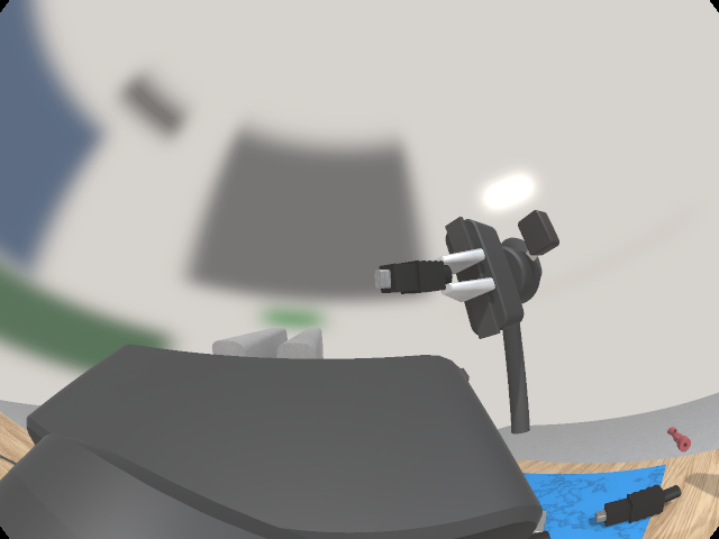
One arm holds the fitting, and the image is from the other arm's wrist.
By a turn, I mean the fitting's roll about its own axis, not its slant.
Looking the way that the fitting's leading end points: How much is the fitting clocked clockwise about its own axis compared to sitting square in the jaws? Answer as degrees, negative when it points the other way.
-16.6

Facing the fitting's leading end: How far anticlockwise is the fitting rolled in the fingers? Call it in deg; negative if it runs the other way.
-16.6

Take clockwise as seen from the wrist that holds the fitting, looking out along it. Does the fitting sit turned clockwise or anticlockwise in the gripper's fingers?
anticlockwise

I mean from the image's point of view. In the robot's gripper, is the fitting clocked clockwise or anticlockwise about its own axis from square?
clockwise
